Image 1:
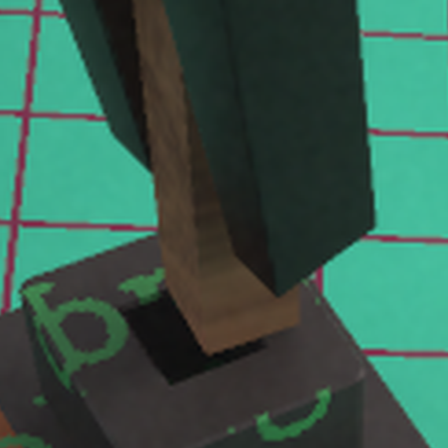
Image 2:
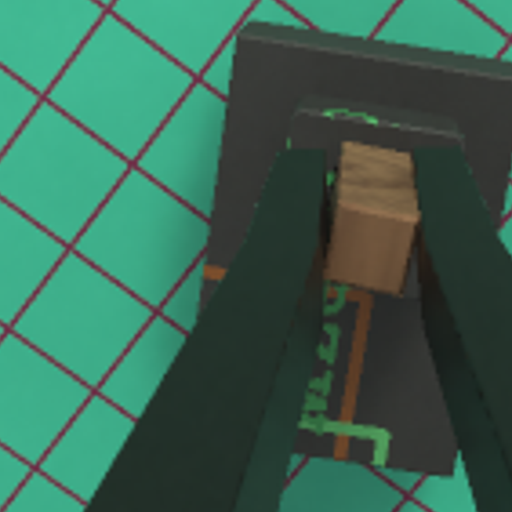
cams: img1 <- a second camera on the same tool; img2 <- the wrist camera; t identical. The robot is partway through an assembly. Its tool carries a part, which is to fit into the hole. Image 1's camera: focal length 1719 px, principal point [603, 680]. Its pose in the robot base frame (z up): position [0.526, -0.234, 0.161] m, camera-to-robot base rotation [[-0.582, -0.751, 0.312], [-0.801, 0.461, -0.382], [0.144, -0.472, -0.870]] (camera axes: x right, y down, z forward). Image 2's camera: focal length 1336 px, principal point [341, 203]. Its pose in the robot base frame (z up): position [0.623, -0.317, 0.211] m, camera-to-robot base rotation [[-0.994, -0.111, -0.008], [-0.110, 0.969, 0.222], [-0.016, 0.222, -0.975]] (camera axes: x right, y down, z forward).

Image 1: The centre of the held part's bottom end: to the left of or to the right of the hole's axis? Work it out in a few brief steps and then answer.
Leading end at [232, 307], hole at [192, 327]
Gap along the axis ≈ 0.5 mm
Pushed straight in, it lands at [232, 311]
Its miss has a component of 41.2 px to the right
Scale that way ≈ 11.49 px/mm
Offset = 41.2 / 11.49 = 3.6 mm
Answer: Right

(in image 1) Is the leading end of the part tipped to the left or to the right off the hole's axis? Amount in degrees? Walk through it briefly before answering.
Leading end at [232, 307]
10 mm back along its center line: [227, 229]
If it were straight, that would be at [227, 229]
The difference has a component of 0.0 px to the right
At about 12.13 px/mm, that's 0.0 / 12.13 = 0.0 mm
Its back end leans asin(0.0 / 10) = 0° that way
Answer: 0°

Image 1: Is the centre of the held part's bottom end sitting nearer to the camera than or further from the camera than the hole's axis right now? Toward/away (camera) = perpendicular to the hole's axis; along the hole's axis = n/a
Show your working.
Image 1: leading end at [232, 307], hole at [192, 327]
Image 2: leading end at [369, 179], hole at [365, 207]
Let g be the gap along the axis, d the offset away from image 1's camera, and s the offset to the right in image 1
s ≈ 3.6 mm
In image 1 it looks 1.5 mm out along the axis: 0.64 g + 0.77 d - 0.01 s = 1.5
In image 2 it looks 0.6 mm across the axis (right is positive): -0.84 d + 0.55 s = 0.6
Solving: g = 0.4 mm, d = 1.6 mm
Answer: Further

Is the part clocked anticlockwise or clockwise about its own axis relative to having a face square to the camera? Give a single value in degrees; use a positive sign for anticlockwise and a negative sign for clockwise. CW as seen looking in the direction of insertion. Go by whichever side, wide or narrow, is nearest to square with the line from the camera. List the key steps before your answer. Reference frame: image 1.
Across its leading end, its midline runs from [191, 321] to [272, 294]
Square to the camera, that would run from [187, 308] to [276, 306]
So it's rolled about 22° anticlockwise
Answer: 22

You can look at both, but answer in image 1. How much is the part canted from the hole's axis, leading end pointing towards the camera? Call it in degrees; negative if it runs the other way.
0

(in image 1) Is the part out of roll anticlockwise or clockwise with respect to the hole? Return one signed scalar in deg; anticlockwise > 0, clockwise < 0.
-3

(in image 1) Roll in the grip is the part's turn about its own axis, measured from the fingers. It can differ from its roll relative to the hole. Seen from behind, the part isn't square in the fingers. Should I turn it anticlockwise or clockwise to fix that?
anticlockwise
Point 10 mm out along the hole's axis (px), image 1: [185, 249]
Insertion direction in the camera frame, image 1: [-0.14, 0.47, 0.87]
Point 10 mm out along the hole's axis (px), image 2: [365, 225]
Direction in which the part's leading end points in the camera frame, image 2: [0.02, -0.22, 0.98]
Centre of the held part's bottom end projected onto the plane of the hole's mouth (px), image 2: [369, 178]
